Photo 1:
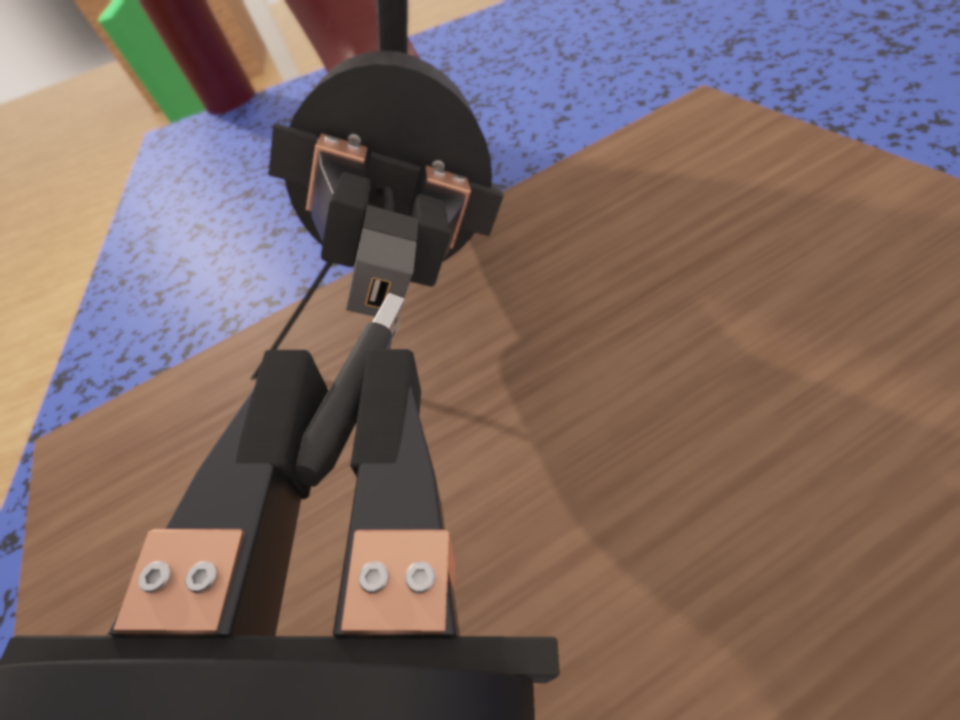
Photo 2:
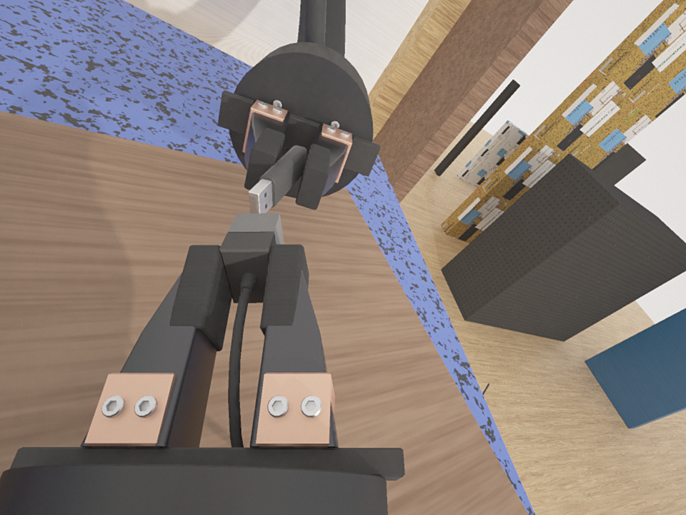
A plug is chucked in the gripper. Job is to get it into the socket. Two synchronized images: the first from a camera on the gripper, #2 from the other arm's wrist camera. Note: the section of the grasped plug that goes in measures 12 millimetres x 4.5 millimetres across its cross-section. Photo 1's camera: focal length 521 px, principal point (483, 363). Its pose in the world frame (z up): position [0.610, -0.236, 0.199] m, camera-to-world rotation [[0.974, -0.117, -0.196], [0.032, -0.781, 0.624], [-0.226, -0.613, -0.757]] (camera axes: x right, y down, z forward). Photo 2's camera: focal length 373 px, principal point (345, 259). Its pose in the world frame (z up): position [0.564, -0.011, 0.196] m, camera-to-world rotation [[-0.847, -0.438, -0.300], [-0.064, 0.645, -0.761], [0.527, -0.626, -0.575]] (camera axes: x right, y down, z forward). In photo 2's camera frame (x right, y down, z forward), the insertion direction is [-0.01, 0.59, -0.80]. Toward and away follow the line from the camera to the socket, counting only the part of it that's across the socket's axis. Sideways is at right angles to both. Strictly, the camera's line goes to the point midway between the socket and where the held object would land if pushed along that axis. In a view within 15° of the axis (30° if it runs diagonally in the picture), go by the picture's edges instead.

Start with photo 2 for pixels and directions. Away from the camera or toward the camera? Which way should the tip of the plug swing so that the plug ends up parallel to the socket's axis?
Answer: Toward
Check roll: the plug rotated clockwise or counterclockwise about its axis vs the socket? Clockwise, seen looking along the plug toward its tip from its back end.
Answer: Counterclockwise
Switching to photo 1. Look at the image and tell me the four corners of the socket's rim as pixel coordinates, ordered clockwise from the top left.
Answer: (373, 278), (389, 282), (381, 307), (366, 304)
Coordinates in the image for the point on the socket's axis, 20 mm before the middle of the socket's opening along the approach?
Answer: (369, 347)
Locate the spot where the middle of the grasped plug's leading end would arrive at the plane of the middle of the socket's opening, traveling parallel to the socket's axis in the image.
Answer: (398, 279)
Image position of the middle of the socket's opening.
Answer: (377, 293)
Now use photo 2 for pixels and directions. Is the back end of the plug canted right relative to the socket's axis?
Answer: Yes
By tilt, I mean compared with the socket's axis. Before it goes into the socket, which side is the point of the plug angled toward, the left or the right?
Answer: It's angled toward the left.
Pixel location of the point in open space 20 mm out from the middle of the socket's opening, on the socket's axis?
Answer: (271, 213)
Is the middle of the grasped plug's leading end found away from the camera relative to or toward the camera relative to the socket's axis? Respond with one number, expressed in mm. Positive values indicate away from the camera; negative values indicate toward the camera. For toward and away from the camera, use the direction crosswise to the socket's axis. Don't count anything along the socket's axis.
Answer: -5
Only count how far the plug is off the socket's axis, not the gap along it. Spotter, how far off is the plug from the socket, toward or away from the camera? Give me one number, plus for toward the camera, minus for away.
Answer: +5 mm
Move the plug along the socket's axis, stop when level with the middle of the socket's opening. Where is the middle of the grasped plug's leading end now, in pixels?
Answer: (247, 221)
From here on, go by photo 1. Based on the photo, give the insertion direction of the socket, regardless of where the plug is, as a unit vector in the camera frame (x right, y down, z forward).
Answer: [0.00, -0.83, 0.56]
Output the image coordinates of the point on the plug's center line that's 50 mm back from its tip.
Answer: (312, 465)
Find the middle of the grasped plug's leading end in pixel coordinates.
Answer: (394, 310)
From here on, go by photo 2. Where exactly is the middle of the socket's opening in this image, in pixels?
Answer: (263, 239)
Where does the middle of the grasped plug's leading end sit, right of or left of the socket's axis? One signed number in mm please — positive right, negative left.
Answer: -8
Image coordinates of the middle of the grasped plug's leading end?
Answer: (254, 206)
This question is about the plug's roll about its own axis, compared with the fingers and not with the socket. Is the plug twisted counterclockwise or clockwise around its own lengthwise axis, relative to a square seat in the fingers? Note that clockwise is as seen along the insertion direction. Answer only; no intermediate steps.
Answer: Clockwise
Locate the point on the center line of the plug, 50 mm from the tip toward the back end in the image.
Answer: (300, 158)
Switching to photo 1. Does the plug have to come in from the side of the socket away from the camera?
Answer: No
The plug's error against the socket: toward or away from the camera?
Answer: Toward
